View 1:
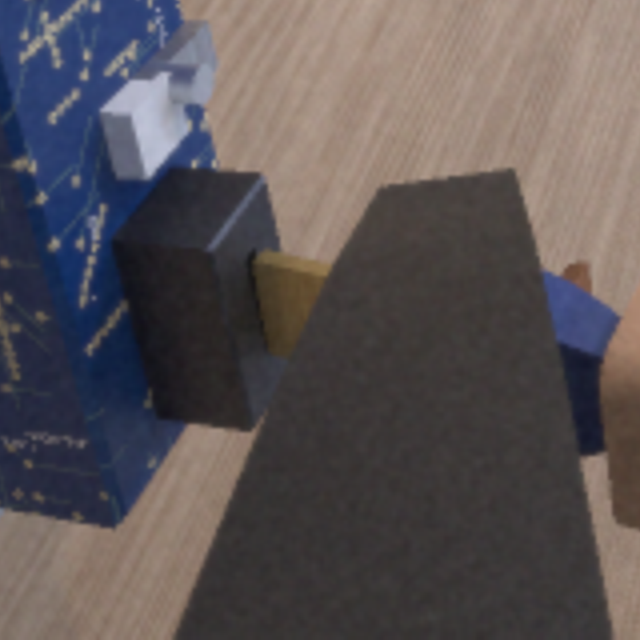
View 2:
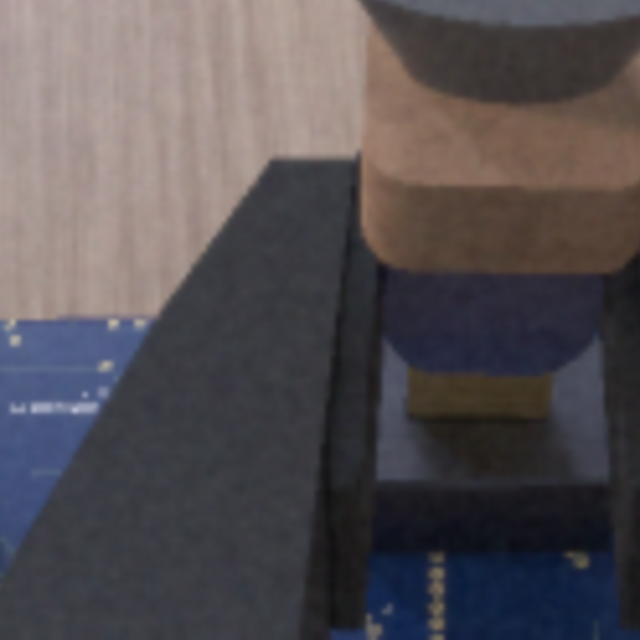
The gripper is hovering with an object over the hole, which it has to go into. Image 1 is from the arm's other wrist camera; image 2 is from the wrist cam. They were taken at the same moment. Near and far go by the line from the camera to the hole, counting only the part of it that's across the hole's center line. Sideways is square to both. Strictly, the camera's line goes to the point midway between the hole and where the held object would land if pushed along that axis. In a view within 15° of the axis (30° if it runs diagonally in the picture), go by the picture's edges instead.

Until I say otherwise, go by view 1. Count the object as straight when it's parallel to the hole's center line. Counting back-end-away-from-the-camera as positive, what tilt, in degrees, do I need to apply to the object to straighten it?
2 degrees

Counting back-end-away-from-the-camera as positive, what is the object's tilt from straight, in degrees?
-2 degrees

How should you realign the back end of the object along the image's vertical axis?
Tilt it up

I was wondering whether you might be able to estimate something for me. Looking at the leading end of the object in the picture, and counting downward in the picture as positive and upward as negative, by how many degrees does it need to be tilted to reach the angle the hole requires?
+5°

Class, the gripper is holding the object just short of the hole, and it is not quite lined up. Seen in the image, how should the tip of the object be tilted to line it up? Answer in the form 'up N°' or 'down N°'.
down 5°
